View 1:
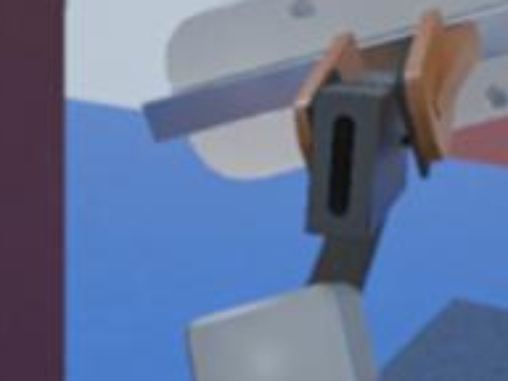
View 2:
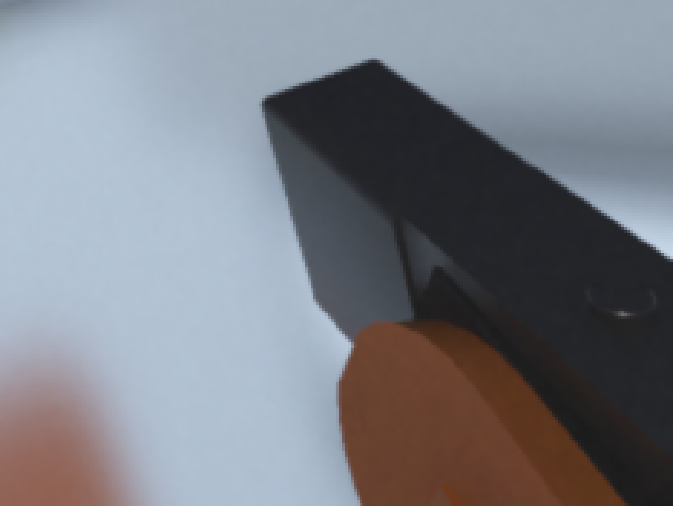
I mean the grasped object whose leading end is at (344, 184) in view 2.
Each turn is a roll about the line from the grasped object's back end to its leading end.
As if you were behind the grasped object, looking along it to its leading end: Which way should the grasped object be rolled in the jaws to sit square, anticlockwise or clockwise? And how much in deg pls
clockwise, 19°
